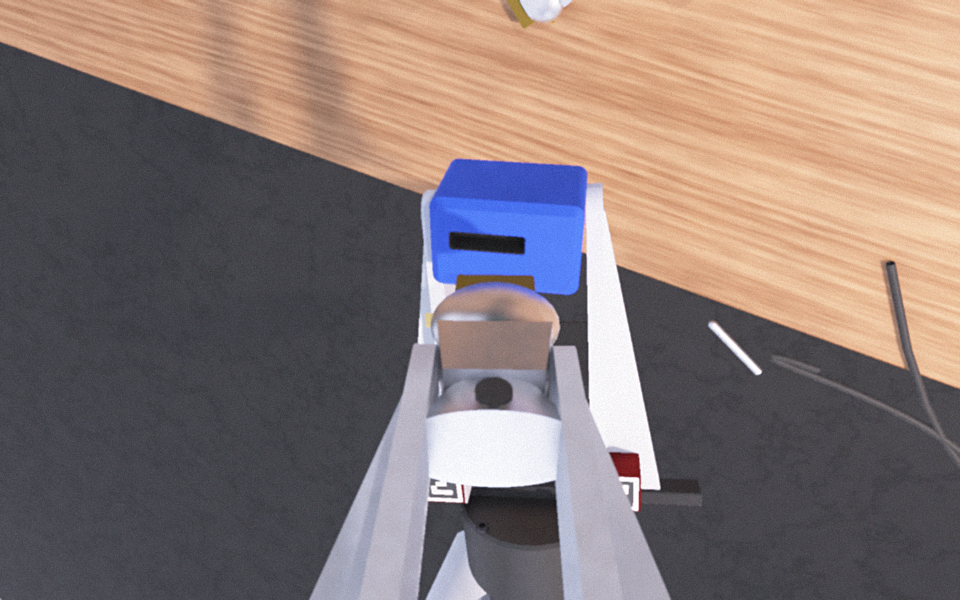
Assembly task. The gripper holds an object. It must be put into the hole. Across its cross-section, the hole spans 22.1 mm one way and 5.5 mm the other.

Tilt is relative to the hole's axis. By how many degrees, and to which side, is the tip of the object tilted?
8° to the left

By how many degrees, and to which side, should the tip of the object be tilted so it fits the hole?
8° to the right

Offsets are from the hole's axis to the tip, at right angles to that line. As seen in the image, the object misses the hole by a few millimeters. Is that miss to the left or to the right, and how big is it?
To the right, 5.3 mm

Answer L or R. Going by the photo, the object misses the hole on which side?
R
